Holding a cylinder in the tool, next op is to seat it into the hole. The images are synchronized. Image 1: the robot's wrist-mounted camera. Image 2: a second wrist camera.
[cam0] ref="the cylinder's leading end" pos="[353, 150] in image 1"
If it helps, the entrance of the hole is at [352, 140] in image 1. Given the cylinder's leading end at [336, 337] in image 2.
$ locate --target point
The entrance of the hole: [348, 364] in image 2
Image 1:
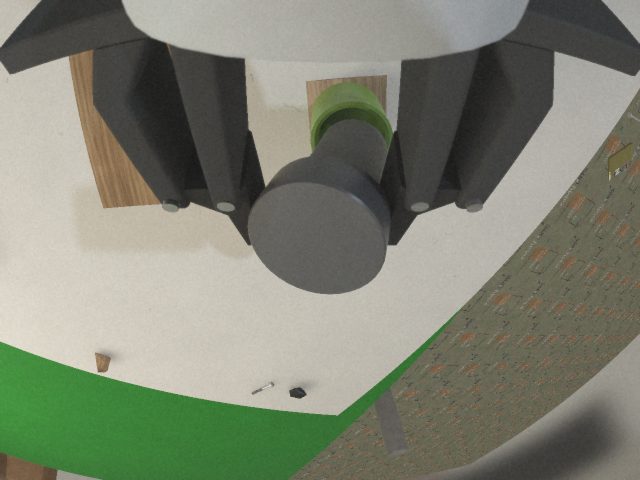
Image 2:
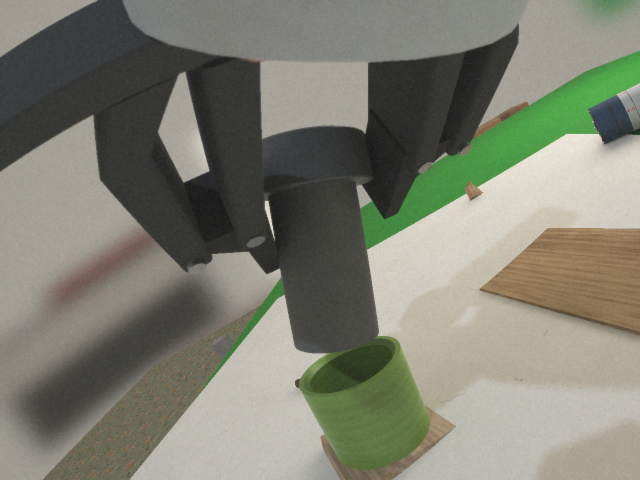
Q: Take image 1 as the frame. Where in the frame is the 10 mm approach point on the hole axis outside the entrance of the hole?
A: [354, 150]

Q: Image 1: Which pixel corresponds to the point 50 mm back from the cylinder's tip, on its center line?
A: [324, 219]

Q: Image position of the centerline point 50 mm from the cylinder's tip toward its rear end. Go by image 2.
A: [310, 181]

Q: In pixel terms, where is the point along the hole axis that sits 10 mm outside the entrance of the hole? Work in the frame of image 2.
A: [336, 338]

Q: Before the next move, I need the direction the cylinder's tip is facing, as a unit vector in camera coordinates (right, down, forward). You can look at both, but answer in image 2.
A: [0.17, 0.99, 0.04]

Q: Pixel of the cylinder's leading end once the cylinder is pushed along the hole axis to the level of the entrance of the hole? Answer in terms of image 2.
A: [349, 363]

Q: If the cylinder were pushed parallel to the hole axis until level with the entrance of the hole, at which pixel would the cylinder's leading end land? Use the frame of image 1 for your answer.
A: [351, 140]

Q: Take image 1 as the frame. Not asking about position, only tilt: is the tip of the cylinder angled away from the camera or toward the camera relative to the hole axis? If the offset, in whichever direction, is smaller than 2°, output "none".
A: Away

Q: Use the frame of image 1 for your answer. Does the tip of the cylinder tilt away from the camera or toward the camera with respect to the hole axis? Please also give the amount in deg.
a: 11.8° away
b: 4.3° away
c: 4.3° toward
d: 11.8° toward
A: b

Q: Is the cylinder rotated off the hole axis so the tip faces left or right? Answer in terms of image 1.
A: Right

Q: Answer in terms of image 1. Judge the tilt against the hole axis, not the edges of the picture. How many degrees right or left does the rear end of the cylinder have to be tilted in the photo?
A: 13.8° right.
